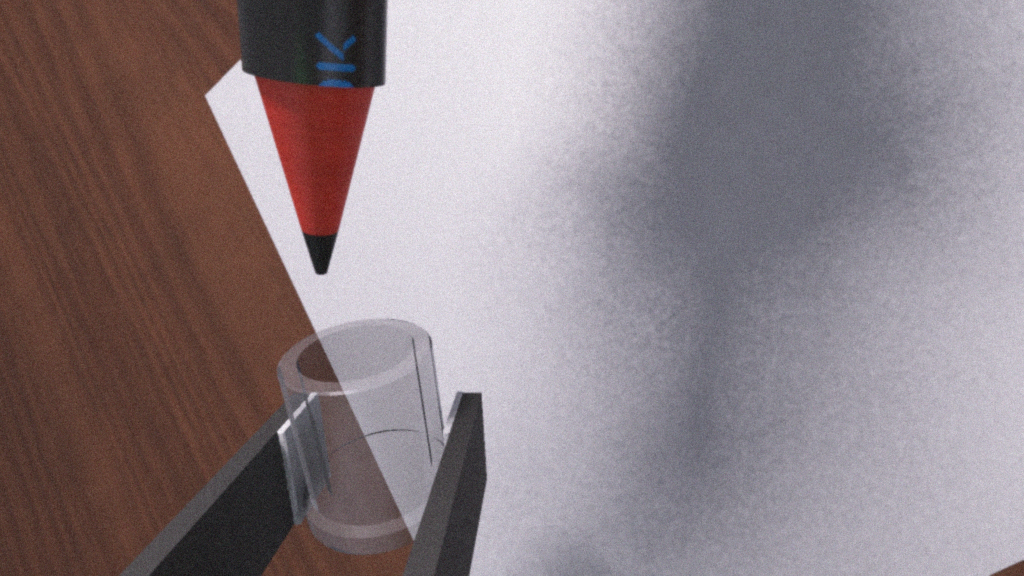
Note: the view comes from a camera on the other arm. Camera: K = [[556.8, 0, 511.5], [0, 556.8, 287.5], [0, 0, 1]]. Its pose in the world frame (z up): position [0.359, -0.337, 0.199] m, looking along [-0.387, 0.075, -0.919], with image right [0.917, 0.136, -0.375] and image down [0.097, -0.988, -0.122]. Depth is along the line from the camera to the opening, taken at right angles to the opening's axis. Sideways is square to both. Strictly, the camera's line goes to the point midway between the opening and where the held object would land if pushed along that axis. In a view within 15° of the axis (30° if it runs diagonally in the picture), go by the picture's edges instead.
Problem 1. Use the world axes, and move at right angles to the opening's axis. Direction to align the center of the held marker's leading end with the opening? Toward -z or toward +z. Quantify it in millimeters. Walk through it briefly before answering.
Move to the right ≈ 2.9 mm, along [0.72, 0.34, -0.60]
Move further from the camera ≈ 5.3 mm, along [-0.69, 0.36, -0.63]
z: 2.9 × -0.6 + 5.3 × -0.63 = -5.1 mm
=> -z, 5.1 mm

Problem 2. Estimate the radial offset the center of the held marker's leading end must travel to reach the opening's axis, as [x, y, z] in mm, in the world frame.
[-1.6, 2.9, -5.1]

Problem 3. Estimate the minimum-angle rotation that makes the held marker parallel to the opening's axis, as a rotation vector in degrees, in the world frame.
[2, -6, 10]

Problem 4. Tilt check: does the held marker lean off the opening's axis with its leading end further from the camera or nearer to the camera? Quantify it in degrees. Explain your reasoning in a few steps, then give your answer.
If it were straight, the held marker would be seen about 71° from end-on
It's seen about 65° from end-on
Its back end leans 71 - 65 = 6° nearer to the camera, so its leading end points further from the camera
=> further, 6°

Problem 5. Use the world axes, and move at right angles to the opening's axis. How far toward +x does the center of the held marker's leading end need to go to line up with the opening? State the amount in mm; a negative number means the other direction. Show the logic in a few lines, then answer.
Move to the right ≈ 2.9 mm, along [0.72, 0.34, -0.60]
Move further from the camera ≈ 5.3 mm, along [-0.69, 0.36, -0.63]
x: 2.9 × 0.72 + 5.3 × -0.69 = -1.6 mm
=> -1.6

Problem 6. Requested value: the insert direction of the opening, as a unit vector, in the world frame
[0.00, -0.87, -0.49]

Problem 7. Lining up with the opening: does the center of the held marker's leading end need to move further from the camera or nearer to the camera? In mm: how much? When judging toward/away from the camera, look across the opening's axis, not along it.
further, 5.3 mm

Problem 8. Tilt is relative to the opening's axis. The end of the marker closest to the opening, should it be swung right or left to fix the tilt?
It should be swung right.

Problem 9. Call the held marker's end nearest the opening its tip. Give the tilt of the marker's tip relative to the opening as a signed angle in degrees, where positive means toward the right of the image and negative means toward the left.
-9°

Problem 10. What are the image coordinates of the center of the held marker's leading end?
[321, 272]

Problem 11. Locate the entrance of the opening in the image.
[356, 350]

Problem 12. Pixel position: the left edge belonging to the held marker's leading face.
[315, 272]

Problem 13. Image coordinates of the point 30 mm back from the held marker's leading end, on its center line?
[316, 66]

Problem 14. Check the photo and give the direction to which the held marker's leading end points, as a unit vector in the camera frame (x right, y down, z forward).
[-0.13, 0.89, 0.43]

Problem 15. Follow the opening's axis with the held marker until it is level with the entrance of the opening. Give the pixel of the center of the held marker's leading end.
[341, 369]

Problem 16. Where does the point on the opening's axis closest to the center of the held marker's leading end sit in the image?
[338, 258]

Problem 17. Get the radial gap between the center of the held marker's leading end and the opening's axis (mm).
6.1 mm
